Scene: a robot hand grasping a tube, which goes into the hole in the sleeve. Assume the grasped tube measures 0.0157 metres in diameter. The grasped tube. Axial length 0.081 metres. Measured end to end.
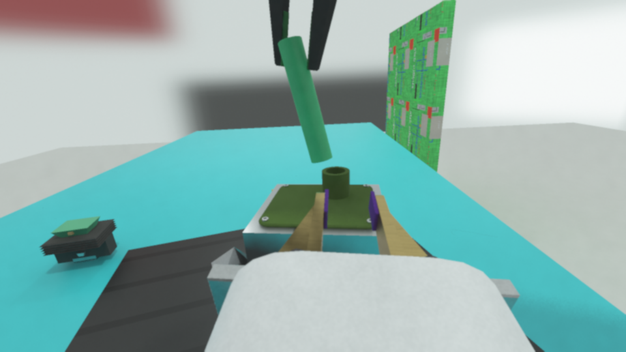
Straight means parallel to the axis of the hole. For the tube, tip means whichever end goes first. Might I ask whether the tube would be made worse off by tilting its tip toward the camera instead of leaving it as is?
Yes

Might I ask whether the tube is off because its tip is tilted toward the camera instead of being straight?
Yes

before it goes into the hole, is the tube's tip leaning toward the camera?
yes

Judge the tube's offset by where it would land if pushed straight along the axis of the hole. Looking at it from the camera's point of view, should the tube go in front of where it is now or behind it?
behind

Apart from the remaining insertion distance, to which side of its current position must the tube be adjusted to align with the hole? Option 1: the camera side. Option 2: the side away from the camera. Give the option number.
2

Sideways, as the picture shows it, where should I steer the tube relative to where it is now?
Further right

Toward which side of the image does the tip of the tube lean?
Right

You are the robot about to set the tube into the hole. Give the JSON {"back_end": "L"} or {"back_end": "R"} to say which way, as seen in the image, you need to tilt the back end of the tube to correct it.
{"back_end": "R"}

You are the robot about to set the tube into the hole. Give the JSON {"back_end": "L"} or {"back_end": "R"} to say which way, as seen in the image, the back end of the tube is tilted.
{"back_end": "L"}
